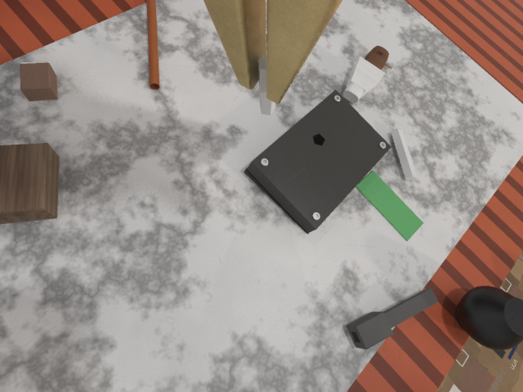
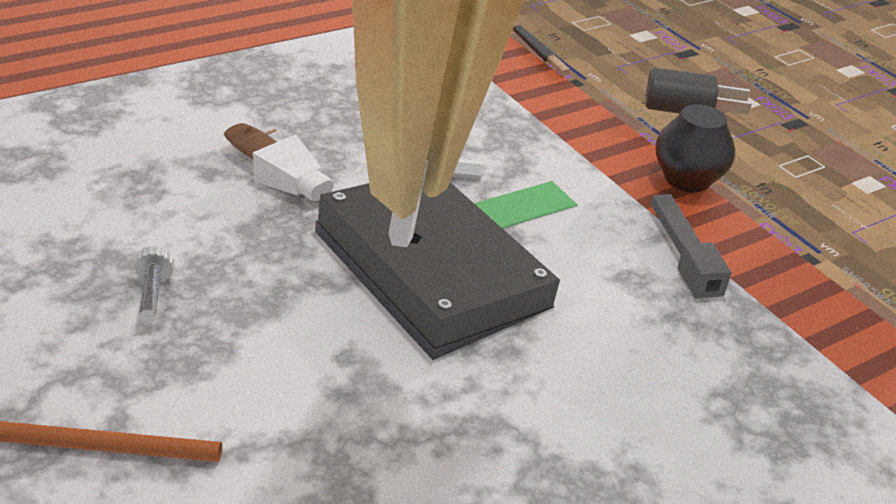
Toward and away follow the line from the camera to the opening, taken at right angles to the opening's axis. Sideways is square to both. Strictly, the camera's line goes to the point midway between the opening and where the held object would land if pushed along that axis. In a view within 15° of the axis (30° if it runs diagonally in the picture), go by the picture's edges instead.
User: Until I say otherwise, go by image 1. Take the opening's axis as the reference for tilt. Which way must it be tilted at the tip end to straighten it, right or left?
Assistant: left

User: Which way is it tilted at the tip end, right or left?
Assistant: right

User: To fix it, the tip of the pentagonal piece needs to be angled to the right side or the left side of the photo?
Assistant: It needs to be angled to the left side.

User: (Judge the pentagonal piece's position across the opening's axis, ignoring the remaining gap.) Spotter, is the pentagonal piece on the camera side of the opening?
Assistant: Yes

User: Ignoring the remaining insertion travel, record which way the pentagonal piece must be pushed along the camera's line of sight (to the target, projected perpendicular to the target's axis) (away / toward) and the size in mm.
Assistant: Away, 25 mm

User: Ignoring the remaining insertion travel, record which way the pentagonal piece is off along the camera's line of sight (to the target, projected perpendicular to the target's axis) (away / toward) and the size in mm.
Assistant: Toward, 25 mm

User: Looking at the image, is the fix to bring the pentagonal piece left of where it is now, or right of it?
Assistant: The fix is to bring it right.

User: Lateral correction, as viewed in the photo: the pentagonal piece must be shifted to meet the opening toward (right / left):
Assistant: Right

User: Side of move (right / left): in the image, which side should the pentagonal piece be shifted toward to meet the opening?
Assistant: Right

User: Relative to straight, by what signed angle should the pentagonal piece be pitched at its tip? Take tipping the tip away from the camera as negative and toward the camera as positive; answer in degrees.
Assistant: +12°

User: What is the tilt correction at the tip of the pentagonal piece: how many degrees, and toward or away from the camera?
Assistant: 12° toward the camera

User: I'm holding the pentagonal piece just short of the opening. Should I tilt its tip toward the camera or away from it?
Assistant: Toward the camera.
